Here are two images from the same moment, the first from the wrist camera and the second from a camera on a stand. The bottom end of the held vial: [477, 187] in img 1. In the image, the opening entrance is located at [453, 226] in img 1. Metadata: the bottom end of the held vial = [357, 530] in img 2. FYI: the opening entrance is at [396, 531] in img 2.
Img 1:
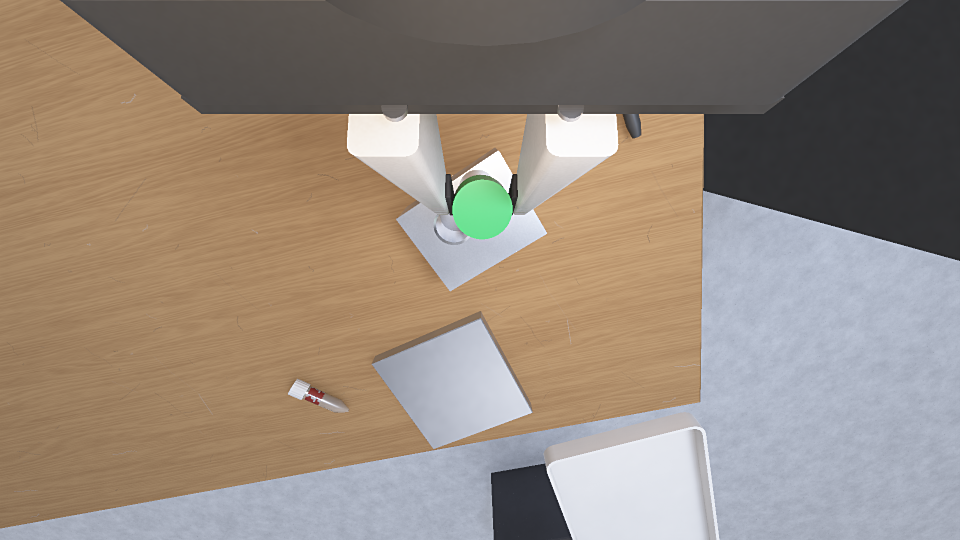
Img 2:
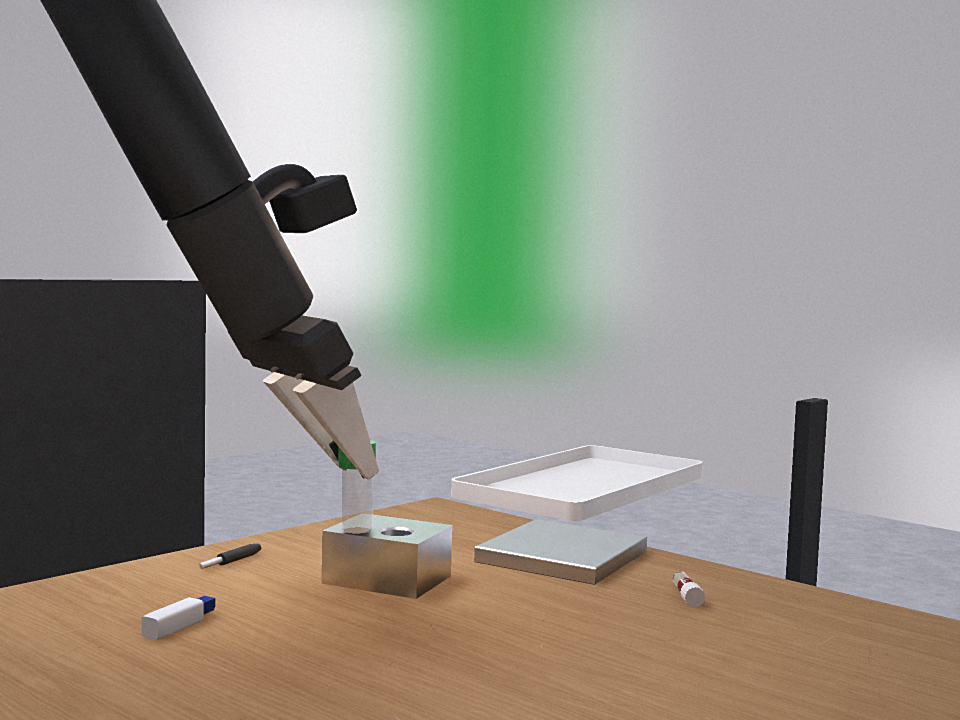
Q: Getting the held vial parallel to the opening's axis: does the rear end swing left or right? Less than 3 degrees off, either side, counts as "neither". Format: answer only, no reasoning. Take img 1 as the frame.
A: neither
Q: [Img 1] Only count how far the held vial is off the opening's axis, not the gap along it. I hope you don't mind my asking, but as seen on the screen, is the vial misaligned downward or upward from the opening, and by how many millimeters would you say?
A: Upward, 20 mm
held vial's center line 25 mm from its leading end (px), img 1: [479, 196]
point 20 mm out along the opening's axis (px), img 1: [451, 236]
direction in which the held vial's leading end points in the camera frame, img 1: [-0.05, -0.37, 0.93]
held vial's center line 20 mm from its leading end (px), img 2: [357, 497]
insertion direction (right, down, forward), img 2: [-0.03, 1.00, 0.09]
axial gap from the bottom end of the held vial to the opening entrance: 0.0 cm
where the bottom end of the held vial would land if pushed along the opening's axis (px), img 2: [357, 530]
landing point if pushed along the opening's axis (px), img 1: [477, 187]
